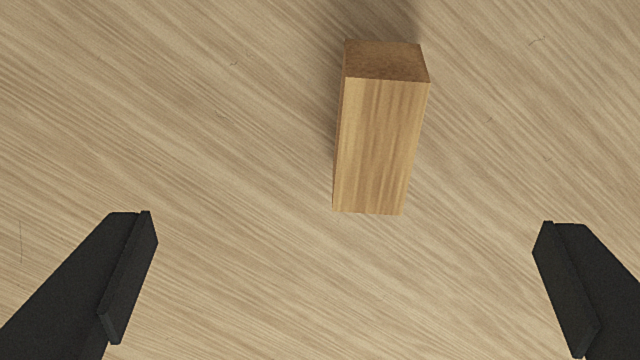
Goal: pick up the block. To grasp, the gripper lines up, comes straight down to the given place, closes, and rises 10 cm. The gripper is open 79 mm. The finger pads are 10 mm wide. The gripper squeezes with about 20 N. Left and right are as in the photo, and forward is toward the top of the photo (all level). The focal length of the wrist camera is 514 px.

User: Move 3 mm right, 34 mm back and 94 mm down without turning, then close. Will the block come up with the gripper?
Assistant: Yes.

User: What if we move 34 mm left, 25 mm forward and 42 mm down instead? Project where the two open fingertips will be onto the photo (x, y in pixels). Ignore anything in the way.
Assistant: (42, 27) and (368, 32)

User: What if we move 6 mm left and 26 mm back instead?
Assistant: (150, 304) and (479, 313)

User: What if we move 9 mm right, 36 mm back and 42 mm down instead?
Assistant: (243, 215) and (495, 221)
